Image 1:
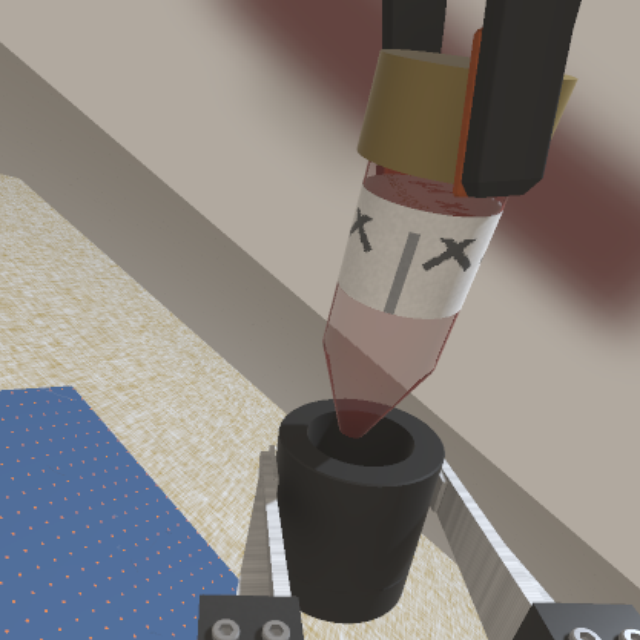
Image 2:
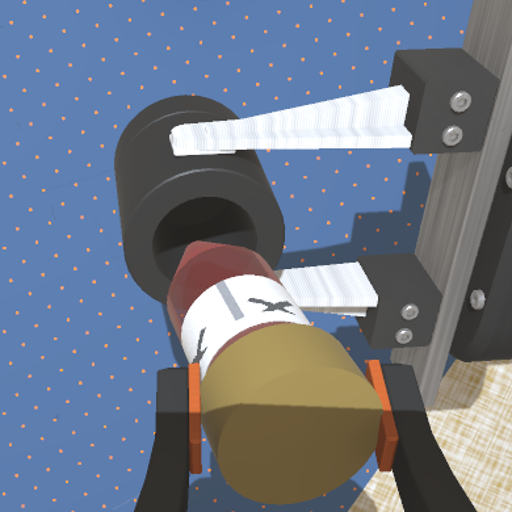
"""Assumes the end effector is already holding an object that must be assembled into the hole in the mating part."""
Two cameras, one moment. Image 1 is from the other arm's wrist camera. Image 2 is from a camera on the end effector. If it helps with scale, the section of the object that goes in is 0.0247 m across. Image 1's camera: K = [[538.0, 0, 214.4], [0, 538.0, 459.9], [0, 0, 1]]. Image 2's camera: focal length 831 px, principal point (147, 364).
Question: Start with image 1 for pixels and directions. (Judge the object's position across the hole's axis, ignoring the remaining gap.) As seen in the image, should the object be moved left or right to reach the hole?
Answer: Right

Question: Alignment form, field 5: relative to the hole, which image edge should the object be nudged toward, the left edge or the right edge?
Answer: Right edge

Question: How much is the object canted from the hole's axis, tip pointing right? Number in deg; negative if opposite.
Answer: -6.4

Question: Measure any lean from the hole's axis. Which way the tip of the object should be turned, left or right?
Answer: It should be turned to the right.

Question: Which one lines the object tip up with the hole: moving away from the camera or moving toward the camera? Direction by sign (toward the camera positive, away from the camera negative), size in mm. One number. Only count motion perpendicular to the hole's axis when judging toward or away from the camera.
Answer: 1

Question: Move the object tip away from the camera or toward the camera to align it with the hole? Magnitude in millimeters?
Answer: toward, 1 mm

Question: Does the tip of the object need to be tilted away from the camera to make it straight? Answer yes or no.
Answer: no
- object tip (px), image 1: (351, 429)
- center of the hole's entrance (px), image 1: (360, 436)
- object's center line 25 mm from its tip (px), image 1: (382, 338)
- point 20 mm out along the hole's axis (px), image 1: (375, 359)
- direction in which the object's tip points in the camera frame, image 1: [-0.10, 0.75, 0.66]
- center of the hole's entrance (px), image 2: (204, 244)
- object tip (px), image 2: (197, 252)
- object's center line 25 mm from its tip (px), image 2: (225, 302)
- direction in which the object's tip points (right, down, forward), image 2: [-0.20, -0.55, 0.81]
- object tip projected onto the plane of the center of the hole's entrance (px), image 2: (196, 251)
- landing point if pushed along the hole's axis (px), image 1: (351, 432)
